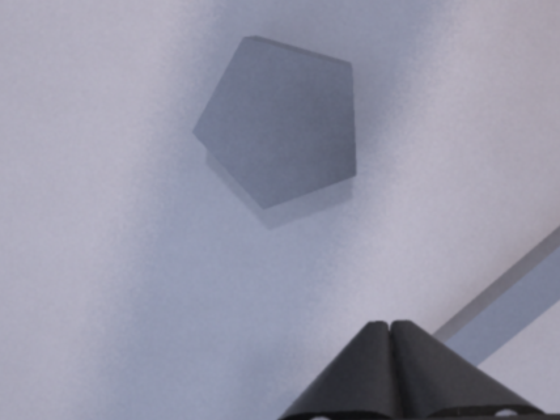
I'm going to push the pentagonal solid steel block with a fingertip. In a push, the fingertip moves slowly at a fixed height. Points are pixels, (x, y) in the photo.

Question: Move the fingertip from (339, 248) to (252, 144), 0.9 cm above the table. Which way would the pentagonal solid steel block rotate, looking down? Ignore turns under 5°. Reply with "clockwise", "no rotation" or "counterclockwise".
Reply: clockwise
